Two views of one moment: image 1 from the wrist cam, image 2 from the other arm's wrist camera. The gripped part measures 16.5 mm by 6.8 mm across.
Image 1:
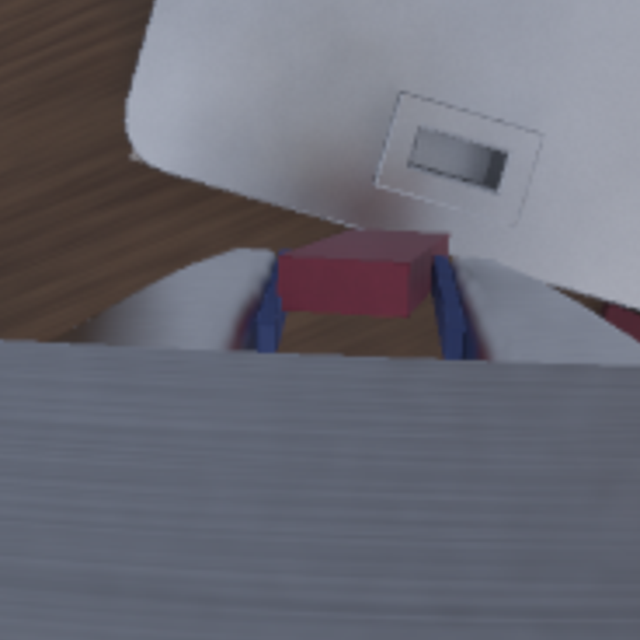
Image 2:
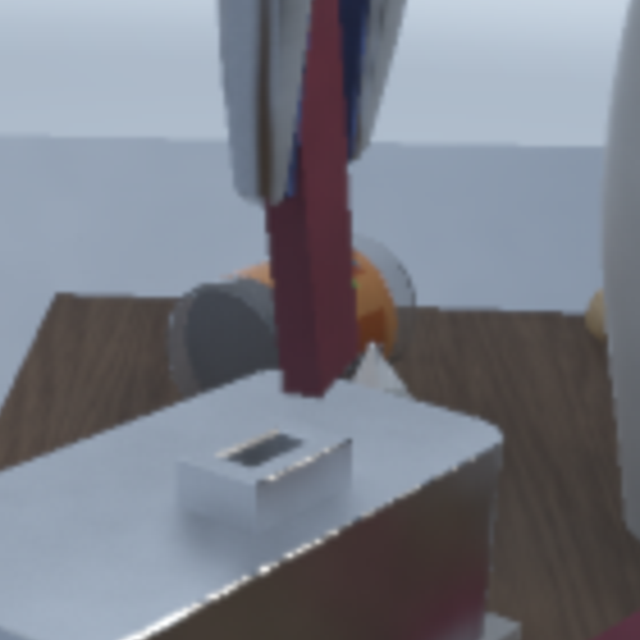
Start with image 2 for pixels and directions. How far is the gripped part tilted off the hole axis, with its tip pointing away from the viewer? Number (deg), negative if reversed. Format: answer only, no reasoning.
+8
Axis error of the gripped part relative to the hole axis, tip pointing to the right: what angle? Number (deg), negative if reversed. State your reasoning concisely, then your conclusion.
Tip at x=321, y=373
30 mm back along its center line: x=307, y=192
If it were straight, that would be at x=326, y=183
The difference has a component of 19.4 px to the left
At about 6.61 px/mm, that's 19.4 / 6.61 = 2.9 mm
Its rear end leans asin(2.9 / 30) = 6° that way, so its tip points to the right
Final answer: +6
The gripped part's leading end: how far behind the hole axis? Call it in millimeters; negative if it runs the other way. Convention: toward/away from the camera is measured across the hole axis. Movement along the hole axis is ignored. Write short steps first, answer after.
Tip at x=321, y=373, hole at x=265, y=447
Gap along the axis ≈ 19.6 mm
Pushed straight in, it lands at x=319, y=485
Its miss has a component of 36.6 px toward the viewer
Scale that way ≈ 2.22 px/mm
Offset = 36.6 / 2.22 = 16.5 mm
Final answer: -16.5
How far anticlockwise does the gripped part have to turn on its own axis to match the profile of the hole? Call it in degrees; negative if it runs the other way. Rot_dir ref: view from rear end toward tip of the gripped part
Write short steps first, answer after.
Across its tip, its midline runs from x=302, y=371 to x=341, y=376
Matched to the hole, that would run from x=305, y=368 to x=338, y=378
So it's rolled about 14° anticlockwise
Final answer: -14
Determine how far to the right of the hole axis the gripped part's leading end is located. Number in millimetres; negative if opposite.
+9.3
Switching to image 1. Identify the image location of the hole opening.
x=460, y=159
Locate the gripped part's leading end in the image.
x=401, y=250
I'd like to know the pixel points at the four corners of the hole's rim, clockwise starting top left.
x=421, y=127, x=509, y=153, x=498, y=191, x=410, y=165
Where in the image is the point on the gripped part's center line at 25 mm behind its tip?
x=381, y=262
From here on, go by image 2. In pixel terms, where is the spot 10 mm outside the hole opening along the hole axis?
x=266, y=393
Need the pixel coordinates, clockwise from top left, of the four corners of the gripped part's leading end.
x=322, y=348, x=359, y=354, x=321, y=400, x=282, y=394
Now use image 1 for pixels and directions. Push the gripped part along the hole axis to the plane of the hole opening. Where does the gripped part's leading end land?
x=395, y=238
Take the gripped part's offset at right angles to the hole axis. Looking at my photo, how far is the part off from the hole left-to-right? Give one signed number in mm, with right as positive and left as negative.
-12.0 mm
